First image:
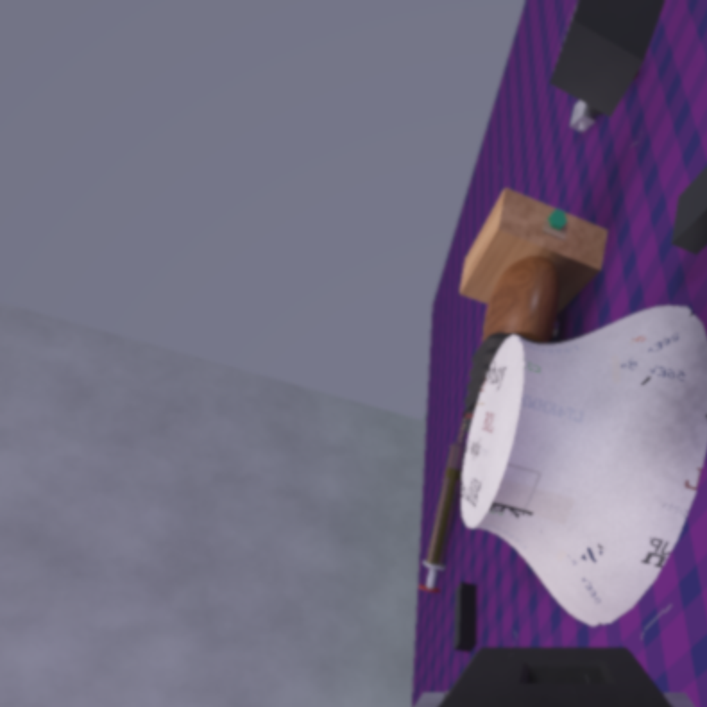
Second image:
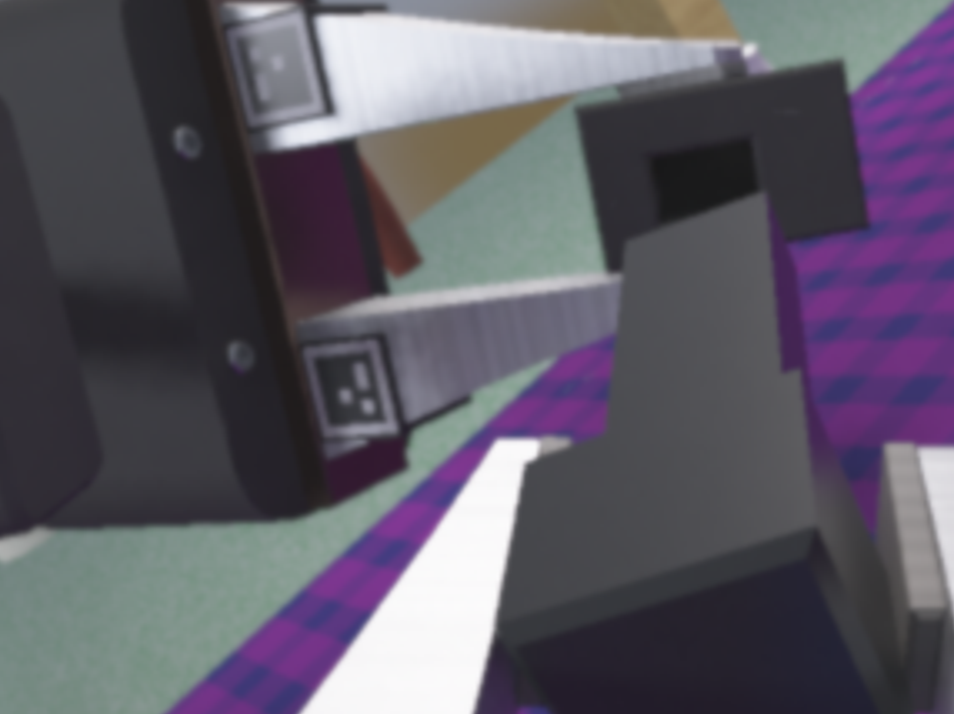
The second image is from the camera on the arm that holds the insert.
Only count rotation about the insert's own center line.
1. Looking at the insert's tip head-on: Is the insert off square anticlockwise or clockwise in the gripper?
clockwise
